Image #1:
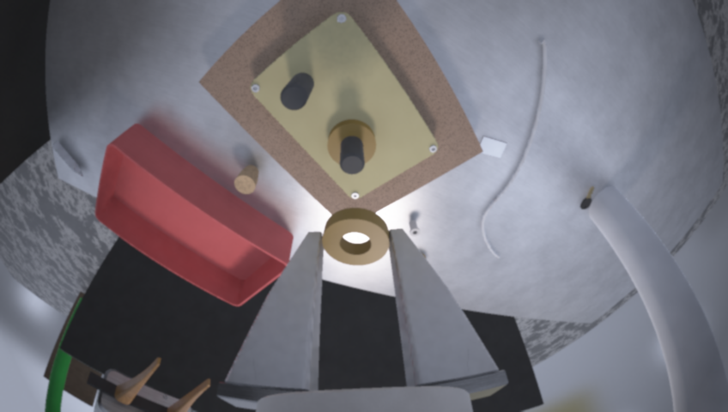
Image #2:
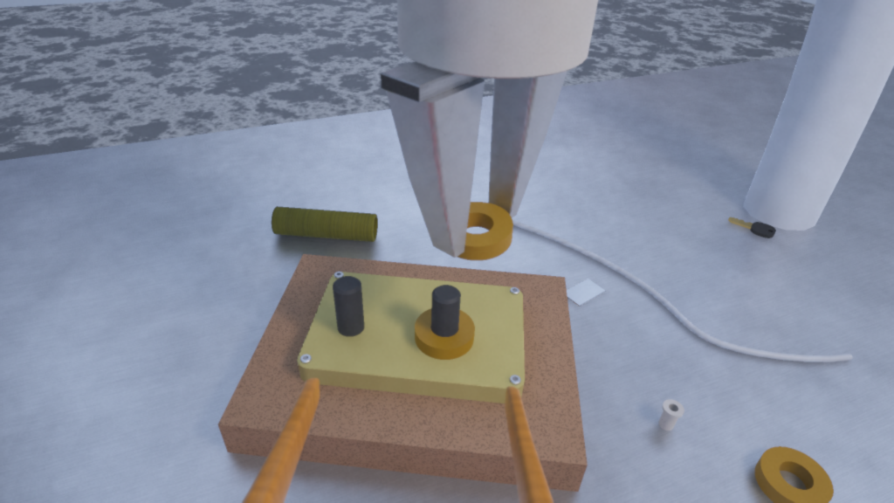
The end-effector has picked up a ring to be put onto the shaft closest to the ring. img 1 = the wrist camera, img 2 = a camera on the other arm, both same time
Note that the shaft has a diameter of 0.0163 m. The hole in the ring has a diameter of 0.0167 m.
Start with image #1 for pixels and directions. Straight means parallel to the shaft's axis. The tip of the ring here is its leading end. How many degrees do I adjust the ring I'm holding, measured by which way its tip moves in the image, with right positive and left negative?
-5°
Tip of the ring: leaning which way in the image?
Right
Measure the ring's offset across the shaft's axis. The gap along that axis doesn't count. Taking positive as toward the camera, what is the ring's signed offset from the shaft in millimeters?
-16.3 mm
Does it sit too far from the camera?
Yes.
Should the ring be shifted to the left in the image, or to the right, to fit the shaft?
It should be shifted to the left.
